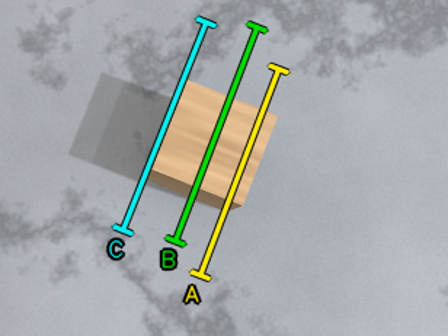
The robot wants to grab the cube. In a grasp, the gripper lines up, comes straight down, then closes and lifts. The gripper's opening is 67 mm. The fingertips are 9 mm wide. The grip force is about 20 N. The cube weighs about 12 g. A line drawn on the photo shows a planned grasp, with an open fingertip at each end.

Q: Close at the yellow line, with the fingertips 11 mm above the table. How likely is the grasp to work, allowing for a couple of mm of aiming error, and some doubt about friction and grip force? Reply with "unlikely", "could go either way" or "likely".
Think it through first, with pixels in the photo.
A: Open fingertips: [200, 275] and [278, 69]
Way in: clear.
The fingers overlap it by 17 mm from their tips.
Width at the pads: 27 mm
Once gripped, the pads press on it head-on.
Weight: about 12 g
Center of mass: [207, 149], 12 mm horizontally from the middle of where it's gripped
The pads can hold that.
Answer: likely
